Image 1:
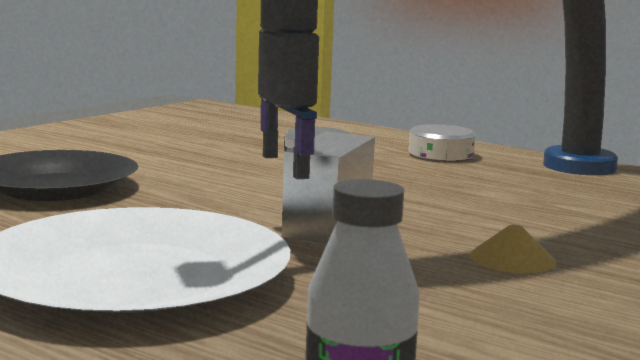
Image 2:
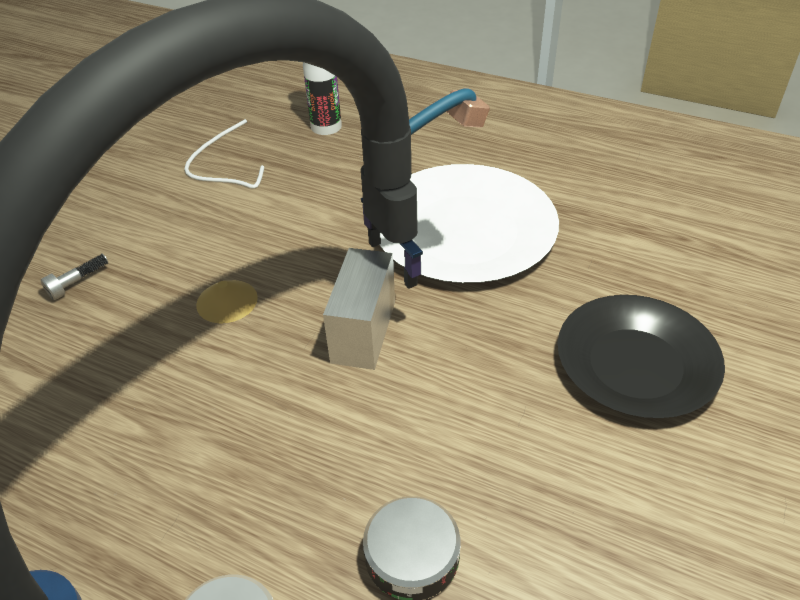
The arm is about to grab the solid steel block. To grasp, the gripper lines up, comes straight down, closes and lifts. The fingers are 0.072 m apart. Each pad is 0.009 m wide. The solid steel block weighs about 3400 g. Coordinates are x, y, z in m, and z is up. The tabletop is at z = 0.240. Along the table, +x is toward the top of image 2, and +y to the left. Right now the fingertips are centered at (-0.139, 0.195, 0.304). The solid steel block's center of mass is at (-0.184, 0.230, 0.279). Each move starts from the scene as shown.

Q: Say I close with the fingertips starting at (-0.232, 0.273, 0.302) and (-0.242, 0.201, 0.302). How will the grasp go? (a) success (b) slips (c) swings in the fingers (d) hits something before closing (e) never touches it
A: b

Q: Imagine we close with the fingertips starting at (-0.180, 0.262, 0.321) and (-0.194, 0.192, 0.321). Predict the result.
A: The fingers miss it, and close on air.

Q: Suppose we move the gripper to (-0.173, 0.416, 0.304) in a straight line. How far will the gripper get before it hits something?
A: About 0.022 m
